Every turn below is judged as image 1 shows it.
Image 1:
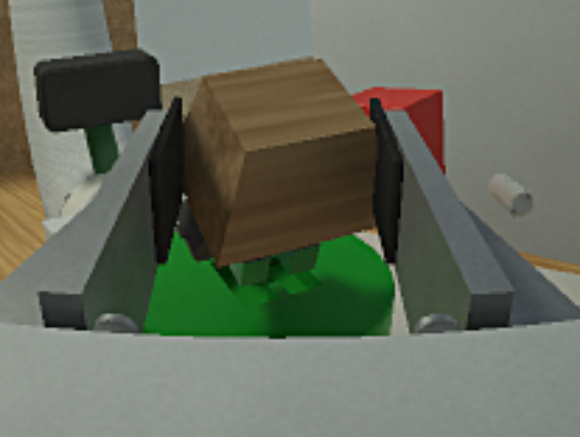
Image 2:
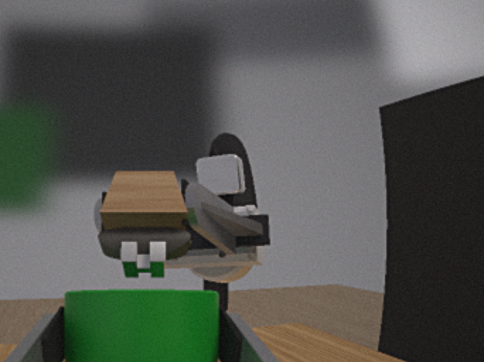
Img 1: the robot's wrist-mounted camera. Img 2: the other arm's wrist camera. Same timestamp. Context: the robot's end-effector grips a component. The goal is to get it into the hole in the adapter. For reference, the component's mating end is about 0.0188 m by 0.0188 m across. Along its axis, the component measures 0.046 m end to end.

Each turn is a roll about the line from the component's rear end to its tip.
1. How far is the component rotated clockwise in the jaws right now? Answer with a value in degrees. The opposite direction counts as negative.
-23
